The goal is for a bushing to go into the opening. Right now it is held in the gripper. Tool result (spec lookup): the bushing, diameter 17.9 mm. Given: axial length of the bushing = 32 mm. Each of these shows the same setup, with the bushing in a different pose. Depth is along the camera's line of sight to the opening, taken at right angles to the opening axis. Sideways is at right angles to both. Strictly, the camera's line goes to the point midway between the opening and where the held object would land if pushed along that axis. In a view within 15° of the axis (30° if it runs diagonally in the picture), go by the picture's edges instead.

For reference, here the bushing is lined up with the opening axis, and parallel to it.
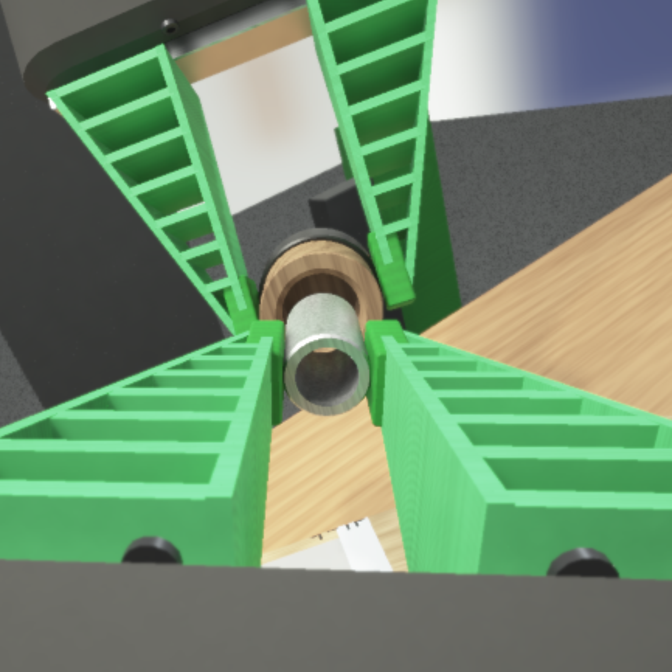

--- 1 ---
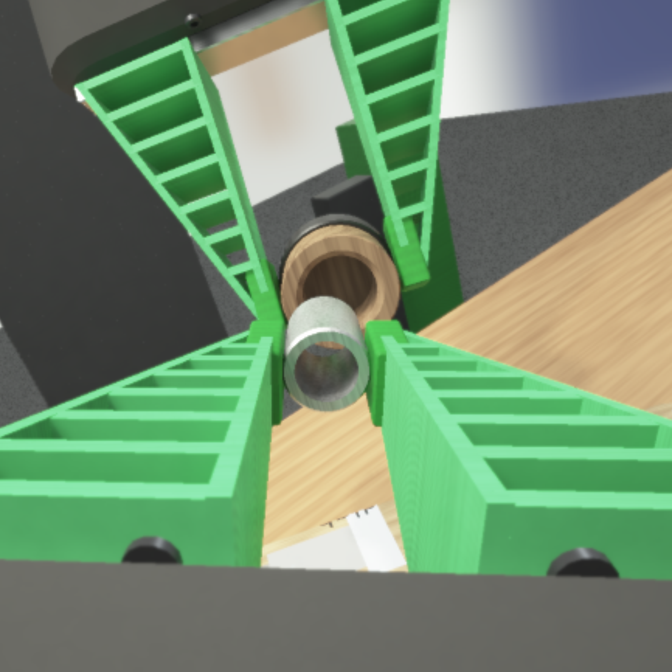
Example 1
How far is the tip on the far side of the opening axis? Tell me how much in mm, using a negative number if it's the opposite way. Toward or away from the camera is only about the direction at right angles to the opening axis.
2.9
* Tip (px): [323, 332]
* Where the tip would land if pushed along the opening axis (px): [321, 307]
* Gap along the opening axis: 22.5 mm

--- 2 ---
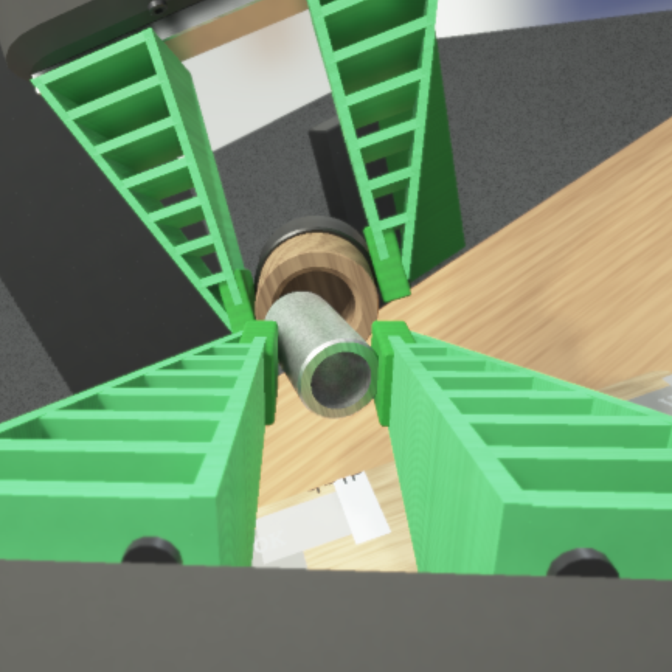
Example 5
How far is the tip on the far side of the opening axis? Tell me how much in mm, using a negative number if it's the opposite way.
-1.7
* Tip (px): [298, 326]
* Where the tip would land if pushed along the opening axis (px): [299, 305]
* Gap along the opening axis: 13.9 mm

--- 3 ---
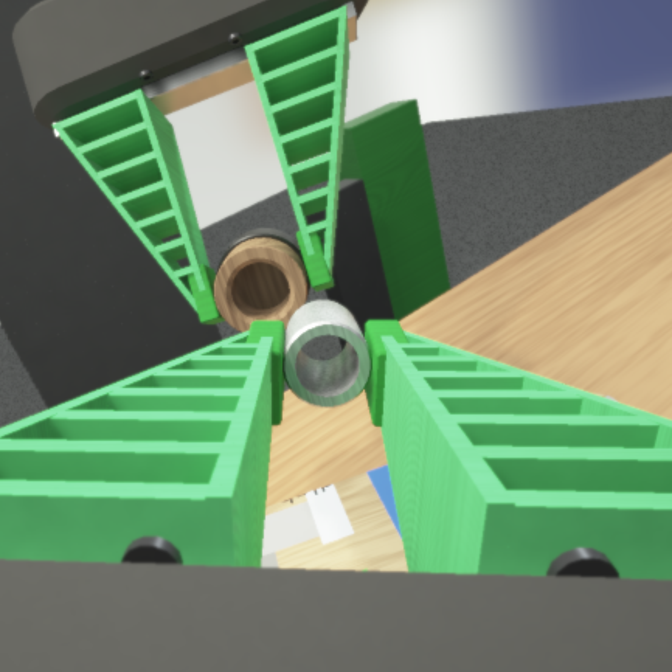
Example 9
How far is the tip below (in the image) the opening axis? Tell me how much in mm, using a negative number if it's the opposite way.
-6.1
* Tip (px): [322, 335]
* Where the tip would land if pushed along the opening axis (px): [317, 276]
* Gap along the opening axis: 64.5 mm

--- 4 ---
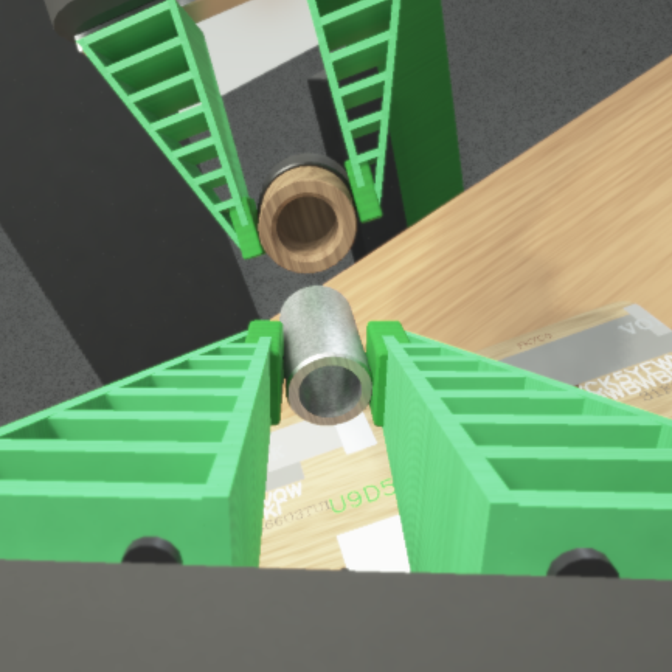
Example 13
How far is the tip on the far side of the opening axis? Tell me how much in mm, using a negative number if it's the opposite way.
-0.2
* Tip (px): [315, 319]
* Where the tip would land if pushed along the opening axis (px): [312, 227]
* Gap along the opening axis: 66.3 mm

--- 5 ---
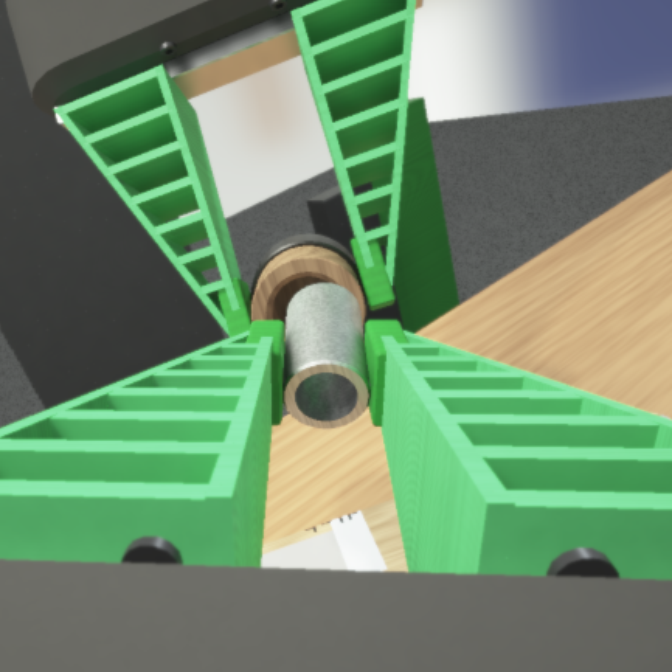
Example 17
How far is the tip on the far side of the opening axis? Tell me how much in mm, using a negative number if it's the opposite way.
-7.1
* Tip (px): [323, 315]
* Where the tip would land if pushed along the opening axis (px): [320, 288]
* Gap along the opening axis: 26.7 mm

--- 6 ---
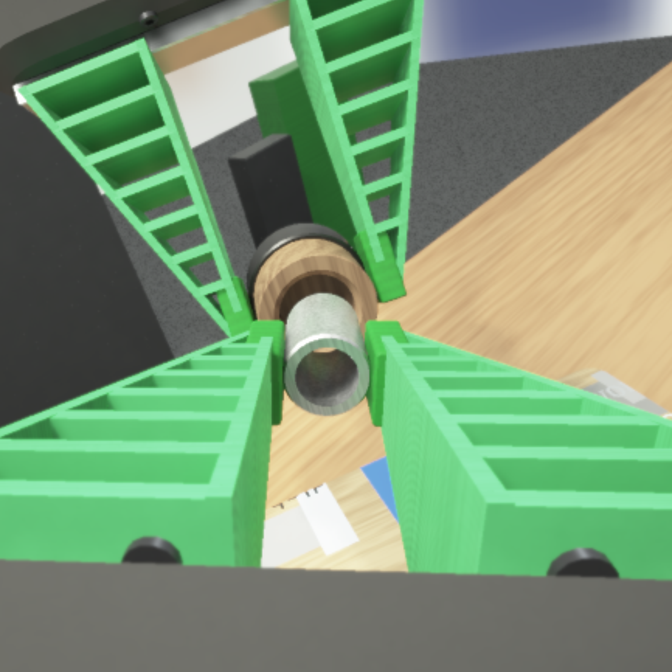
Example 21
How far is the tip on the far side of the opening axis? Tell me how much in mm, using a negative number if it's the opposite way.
-2.4
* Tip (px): [322, 328]
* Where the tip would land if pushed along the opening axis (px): [313, 307]
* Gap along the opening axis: 15.5 mm

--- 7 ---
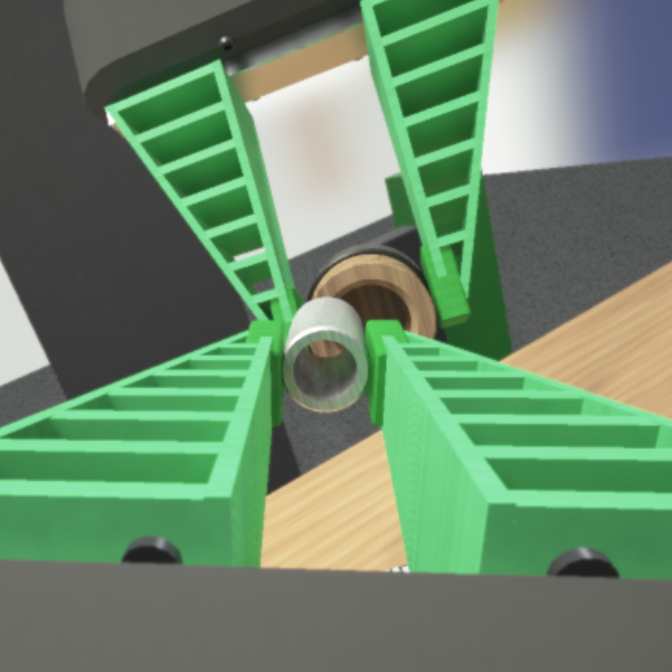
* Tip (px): [326, 332]
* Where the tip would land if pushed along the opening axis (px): [327, 325]
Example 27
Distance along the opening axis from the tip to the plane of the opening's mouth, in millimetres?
Hard to tell when looking along the axis: roughly 0 to 12 mm. A side view would settle it.
